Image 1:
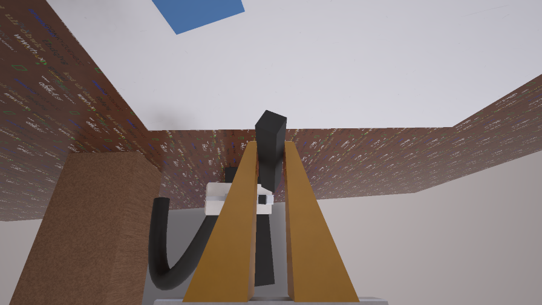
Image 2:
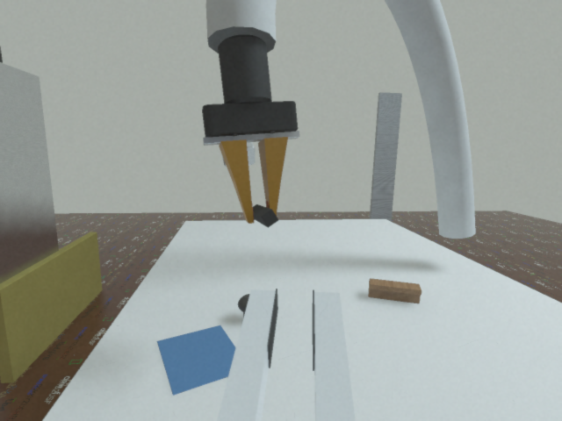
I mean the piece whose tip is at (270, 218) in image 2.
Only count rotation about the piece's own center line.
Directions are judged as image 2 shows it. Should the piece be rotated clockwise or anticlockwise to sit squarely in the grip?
clockwise
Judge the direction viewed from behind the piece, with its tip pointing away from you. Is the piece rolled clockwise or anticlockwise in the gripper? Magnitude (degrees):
clockwise, 27°
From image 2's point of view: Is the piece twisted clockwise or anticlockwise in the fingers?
anticlockwise
